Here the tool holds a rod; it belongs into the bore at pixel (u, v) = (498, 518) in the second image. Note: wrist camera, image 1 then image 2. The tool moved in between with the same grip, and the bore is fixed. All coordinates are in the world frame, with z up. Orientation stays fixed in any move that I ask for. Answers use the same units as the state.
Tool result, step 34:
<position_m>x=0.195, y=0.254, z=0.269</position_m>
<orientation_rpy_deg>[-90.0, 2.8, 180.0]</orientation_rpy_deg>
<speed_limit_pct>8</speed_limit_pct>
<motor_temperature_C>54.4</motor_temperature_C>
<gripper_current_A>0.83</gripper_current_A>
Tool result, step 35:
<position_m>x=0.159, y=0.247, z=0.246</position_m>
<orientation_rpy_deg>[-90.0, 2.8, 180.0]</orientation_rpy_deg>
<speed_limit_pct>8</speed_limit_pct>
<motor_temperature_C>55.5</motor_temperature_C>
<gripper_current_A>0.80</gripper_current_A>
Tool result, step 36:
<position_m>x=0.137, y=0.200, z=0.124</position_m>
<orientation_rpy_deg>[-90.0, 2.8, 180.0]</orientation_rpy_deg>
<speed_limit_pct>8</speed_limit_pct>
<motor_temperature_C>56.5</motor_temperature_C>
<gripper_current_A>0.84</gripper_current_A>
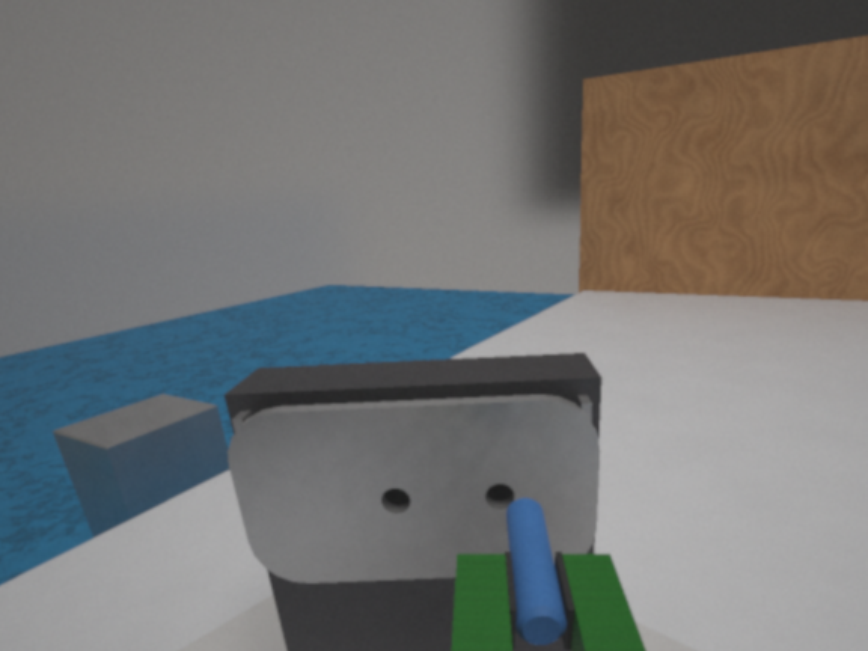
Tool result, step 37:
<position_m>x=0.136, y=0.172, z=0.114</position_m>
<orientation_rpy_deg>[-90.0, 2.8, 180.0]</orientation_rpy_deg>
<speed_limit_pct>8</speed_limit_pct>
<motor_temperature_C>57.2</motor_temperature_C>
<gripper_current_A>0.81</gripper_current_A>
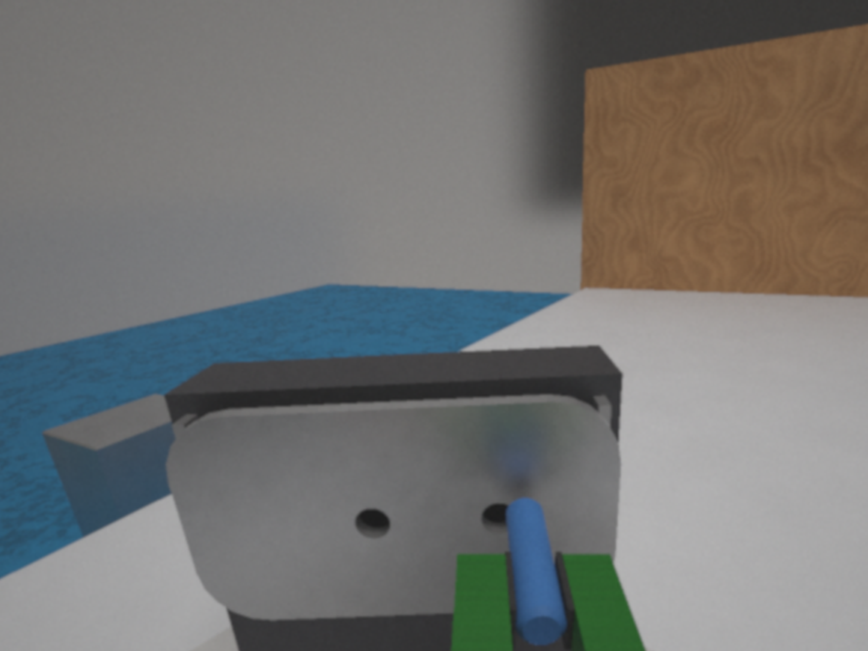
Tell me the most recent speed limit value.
8%
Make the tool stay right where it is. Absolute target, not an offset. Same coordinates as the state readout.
x=0.136, y=0.172, z=0.114
